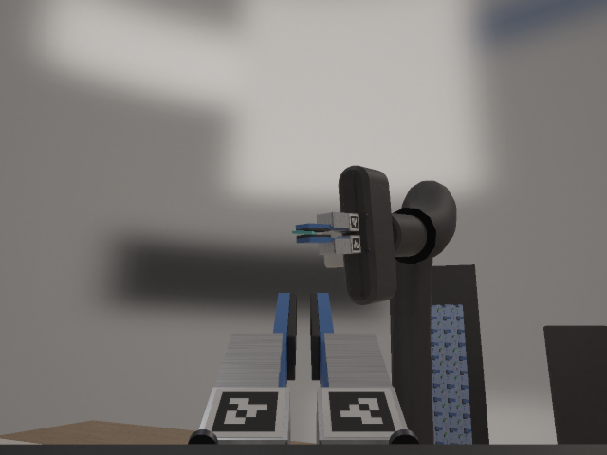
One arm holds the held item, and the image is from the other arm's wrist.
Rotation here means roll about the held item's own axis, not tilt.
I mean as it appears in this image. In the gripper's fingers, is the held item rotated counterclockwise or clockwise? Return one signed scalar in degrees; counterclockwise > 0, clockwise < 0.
-4
